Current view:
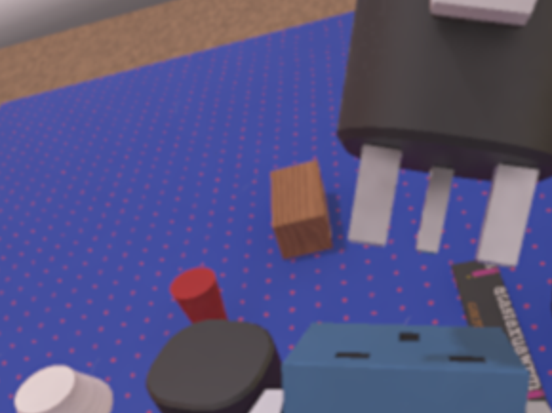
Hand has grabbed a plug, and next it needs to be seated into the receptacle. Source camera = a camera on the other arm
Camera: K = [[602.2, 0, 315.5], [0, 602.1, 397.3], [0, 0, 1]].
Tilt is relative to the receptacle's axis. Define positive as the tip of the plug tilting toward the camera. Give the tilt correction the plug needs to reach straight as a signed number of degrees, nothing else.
-5
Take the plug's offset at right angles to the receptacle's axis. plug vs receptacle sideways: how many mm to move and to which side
2.6 mm, left
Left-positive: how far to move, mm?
2.6 mm
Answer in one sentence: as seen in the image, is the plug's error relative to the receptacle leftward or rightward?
Its error is rightward.
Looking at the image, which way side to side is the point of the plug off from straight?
Left
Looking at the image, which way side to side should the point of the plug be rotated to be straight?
Right
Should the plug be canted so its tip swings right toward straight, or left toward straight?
Right
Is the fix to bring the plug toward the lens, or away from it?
Away from the lens, 7.3 mm.
